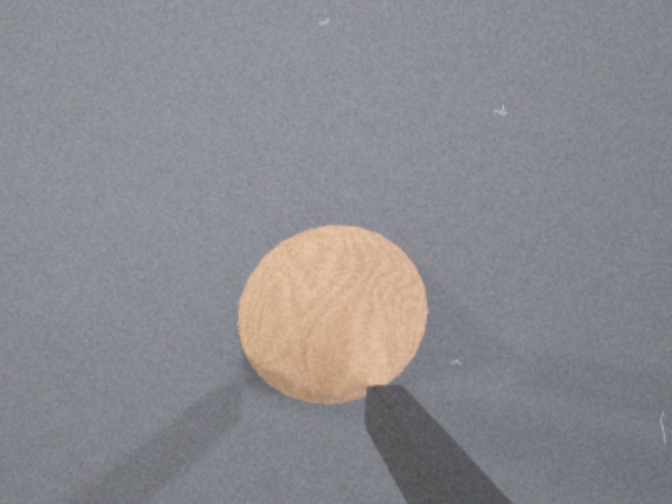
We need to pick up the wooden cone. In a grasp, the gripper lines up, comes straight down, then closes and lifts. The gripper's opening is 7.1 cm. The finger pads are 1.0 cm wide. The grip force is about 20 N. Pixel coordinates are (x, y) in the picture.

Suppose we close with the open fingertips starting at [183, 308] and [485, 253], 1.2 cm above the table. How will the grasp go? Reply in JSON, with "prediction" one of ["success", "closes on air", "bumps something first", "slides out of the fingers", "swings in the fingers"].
{"prediction": "slides out of the fingers"}
